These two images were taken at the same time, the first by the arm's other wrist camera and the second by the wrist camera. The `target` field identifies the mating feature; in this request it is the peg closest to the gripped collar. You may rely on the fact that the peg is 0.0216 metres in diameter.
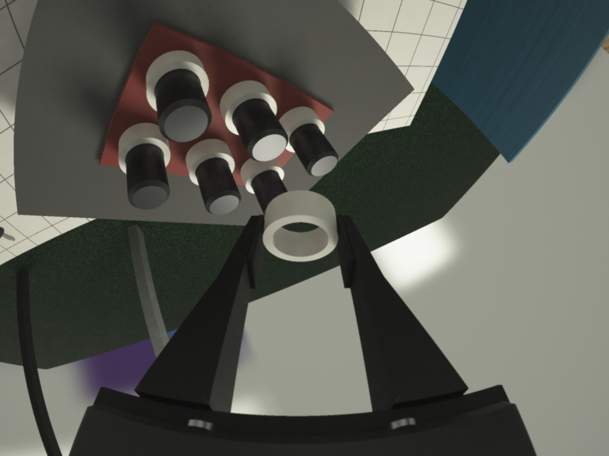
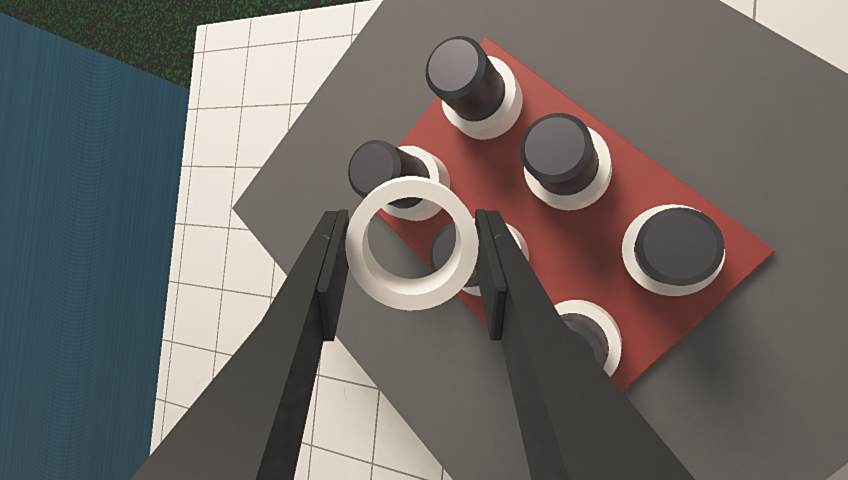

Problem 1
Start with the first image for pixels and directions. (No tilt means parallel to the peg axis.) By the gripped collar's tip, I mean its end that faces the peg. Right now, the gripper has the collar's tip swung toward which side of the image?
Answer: Right

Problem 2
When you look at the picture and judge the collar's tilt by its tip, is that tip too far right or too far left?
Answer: The tip is too far right.

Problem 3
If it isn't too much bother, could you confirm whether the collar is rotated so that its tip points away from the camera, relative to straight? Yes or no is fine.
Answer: Yes

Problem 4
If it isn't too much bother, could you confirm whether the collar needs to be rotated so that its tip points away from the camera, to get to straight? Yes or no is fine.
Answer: No

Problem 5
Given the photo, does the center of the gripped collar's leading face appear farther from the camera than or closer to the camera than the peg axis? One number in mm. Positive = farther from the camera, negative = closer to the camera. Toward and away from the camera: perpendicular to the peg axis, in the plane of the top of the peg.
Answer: 3.0

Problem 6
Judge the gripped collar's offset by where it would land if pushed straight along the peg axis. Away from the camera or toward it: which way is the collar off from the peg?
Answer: away

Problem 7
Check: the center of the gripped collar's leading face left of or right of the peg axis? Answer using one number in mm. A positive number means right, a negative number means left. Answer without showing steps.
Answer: -2.0

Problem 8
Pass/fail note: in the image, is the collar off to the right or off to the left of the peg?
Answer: Off to the left
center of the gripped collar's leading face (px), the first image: (300, 215)
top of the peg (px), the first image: (269, 148)
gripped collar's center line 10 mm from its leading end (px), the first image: (300, 234)
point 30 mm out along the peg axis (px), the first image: (294, 195)
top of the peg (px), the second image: (457, 254)
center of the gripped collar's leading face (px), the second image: (412, 235)
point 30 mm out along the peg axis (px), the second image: (420, 250)
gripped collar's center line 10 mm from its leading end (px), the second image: (412, 243)
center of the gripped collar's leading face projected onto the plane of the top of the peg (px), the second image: (461, 243)
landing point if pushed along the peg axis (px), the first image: (267, 153)

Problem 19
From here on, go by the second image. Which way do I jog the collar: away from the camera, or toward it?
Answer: away

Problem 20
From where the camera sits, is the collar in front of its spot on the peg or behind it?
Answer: in front

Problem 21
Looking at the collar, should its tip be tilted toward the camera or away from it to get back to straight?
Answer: toward

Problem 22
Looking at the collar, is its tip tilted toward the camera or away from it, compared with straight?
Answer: away
